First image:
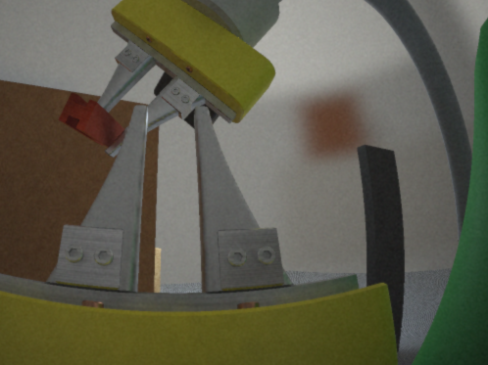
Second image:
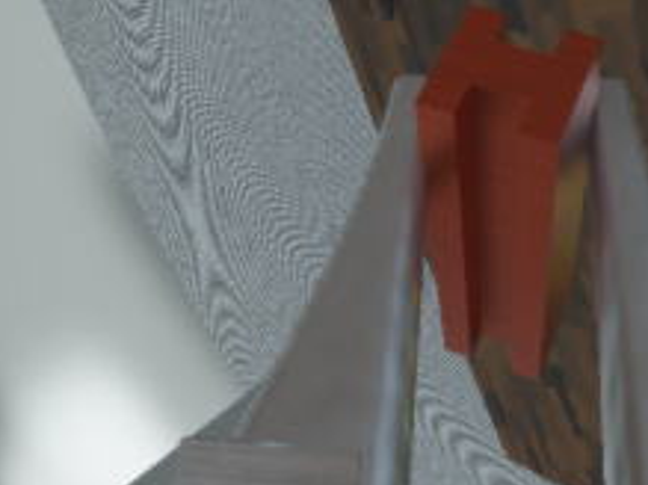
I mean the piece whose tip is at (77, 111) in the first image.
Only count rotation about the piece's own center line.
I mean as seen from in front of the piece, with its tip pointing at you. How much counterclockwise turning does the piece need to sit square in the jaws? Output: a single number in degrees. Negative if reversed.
-20

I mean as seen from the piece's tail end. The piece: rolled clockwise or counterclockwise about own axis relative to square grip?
clockwise

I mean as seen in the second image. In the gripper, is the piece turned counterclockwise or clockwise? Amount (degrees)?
clockwise, 20°
